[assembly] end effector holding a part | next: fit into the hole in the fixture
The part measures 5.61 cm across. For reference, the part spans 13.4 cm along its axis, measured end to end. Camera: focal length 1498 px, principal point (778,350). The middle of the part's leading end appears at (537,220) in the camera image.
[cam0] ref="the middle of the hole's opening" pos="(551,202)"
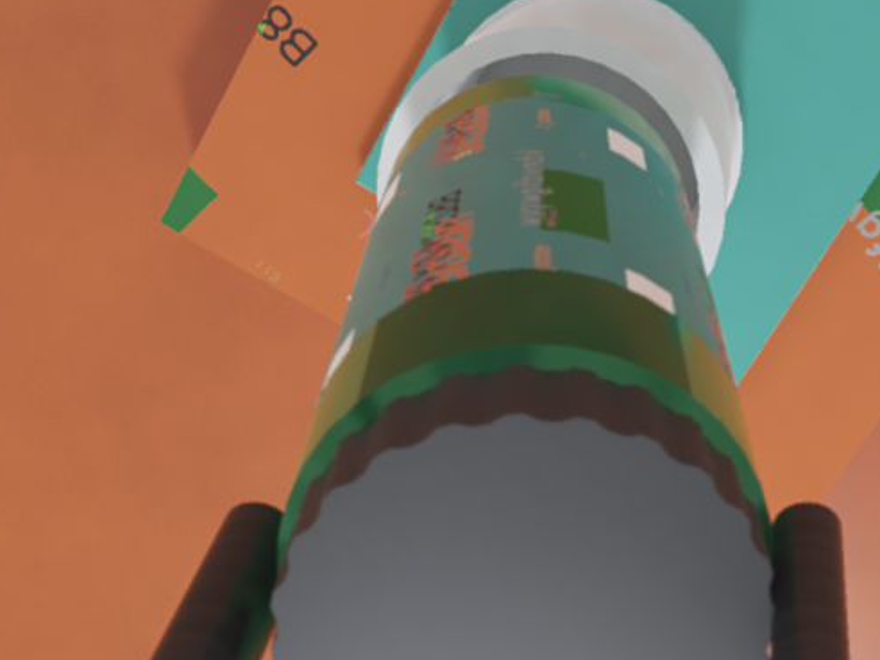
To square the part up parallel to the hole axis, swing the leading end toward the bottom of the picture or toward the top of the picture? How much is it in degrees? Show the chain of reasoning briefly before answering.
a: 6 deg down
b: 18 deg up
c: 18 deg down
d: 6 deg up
Leading end at (537,220)
50 mm back along its center line: (536,325)
If it were straight, that would be at (489,297)
The difference has a component of 29.3 px toward the bottom of the picture
At about 6.12 px/mm, that's 29.3 / 6.12 = 4.8 mm
Its back end leans asin(4.8 / 50) = 6° that way, so its leading end points toward the top of the picture
Answer: a
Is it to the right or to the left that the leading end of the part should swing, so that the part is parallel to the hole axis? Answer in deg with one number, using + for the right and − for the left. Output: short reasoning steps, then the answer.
Leading end at (537,220)
50 mm back along its center line: (536,325)
If it were straight, that would be at (489,297)
The difference has a component of 44.3 px to the right
At about 6.4 px/mm, that's 44.3 / 6.4 = 6.9 mm
Its back end leans asin(6.9 / 50) = 8° that way, so its leading end points to the left
Answer: 8
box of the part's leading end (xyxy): [395, 84, 675, 346]
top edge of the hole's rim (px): (543,52)
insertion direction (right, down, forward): [0.00, -0.32, 0.95]
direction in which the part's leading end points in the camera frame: [-0.14, -0.41, 0.90]
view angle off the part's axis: 19 deg
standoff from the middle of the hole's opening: 13.0 mm
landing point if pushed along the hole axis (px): (548,204)
